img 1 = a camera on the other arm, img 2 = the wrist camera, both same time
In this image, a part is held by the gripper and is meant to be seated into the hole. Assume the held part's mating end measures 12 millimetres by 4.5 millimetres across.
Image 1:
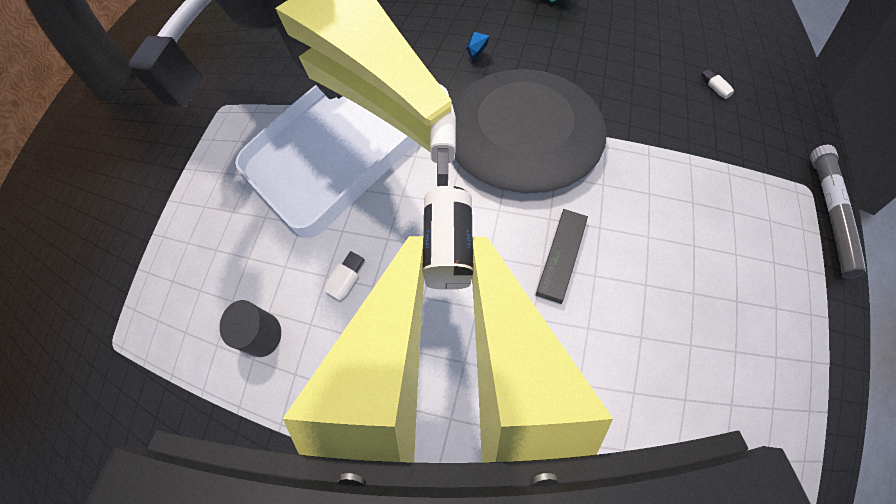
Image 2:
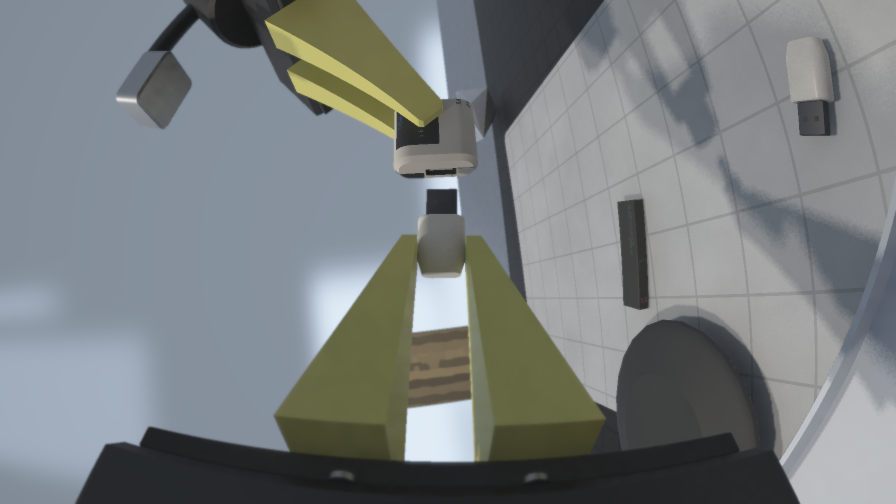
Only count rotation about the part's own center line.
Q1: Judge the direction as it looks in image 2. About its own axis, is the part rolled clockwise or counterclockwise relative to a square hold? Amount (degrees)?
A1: counterclockwise, 3 degrees
